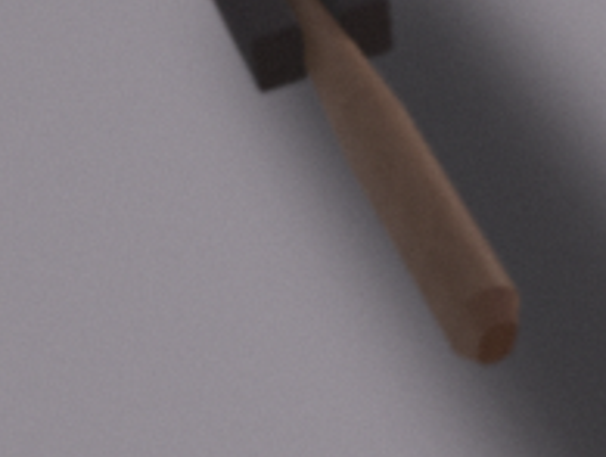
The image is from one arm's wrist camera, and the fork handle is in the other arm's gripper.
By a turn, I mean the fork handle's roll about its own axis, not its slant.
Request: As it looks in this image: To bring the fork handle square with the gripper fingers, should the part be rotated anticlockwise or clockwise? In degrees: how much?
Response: 9.4 degrees anticlockwise
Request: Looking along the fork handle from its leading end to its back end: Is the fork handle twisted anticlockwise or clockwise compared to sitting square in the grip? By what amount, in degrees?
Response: 9.4 degrees clockwise
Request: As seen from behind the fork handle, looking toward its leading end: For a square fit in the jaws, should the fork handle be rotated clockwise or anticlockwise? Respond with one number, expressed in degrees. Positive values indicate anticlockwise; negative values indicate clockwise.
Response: -9.4
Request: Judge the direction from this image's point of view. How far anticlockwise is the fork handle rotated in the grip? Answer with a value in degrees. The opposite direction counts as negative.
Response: -9.4
